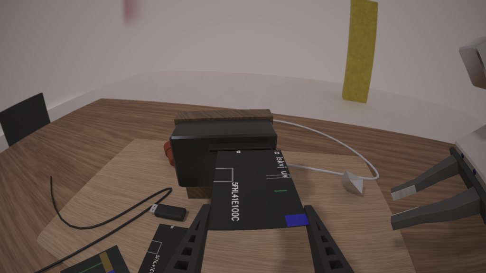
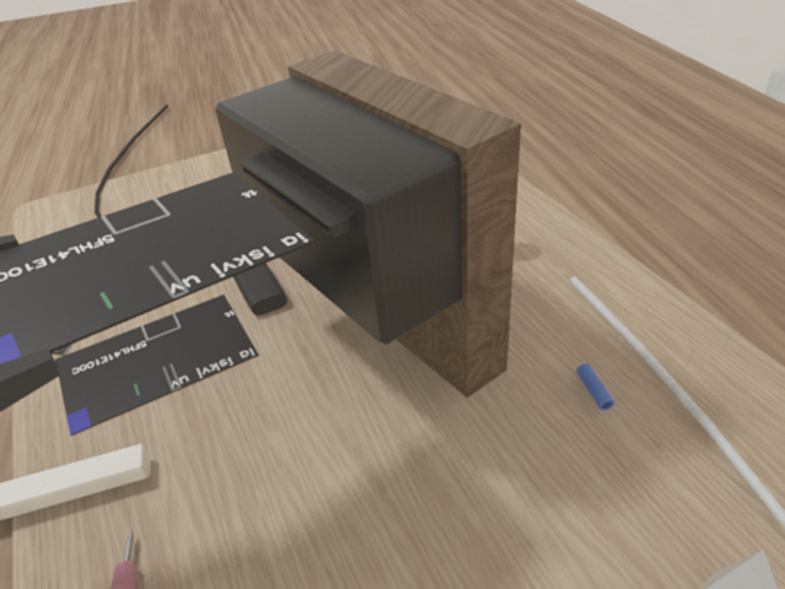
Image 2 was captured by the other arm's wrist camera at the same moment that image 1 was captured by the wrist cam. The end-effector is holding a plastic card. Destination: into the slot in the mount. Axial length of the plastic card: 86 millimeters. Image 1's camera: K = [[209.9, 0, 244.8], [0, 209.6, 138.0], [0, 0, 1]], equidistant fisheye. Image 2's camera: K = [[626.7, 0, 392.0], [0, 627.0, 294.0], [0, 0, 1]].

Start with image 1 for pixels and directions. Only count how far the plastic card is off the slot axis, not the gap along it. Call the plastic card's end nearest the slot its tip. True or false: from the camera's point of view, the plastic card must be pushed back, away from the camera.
True

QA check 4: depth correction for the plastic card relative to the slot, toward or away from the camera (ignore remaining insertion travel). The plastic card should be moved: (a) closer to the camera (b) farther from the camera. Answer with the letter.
b

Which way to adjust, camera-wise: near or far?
Far.

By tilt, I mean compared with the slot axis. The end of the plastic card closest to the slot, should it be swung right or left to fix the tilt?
It should be swung left.

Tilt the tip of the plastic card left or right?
Left

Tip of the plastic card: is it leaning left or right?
Right.

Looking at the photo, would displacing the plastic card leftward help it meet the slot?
Yes

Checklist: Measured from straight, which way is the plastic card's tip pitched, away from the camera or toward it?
The tip is pitched 3° away from the camera.

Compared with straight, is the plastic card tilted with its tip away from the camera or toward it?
It's tilted with its tip away from the camera.
